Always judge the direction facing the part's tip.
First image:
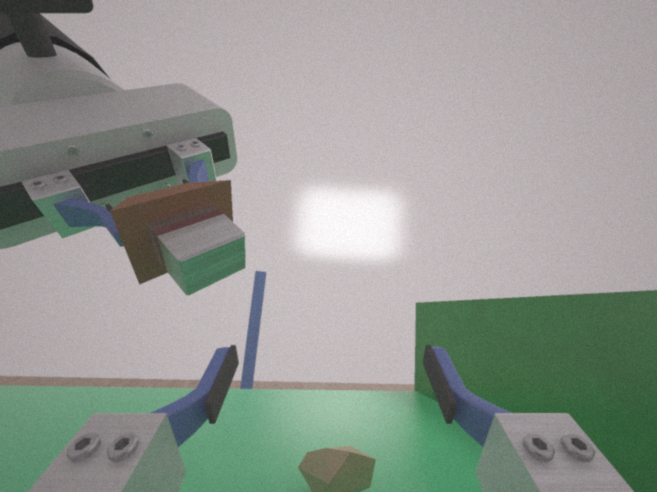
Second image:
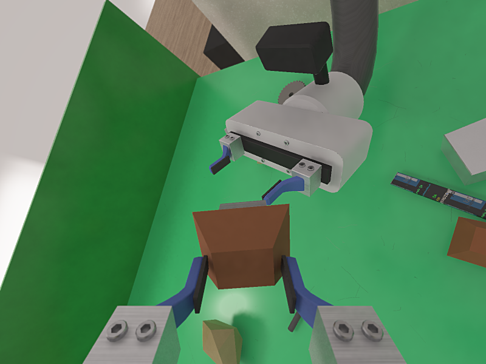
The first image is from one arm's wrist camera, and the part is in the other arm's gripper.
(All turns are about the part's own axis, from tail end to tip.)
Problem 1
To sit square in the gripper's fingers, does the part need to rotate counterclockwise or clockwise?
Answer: counterclockwise
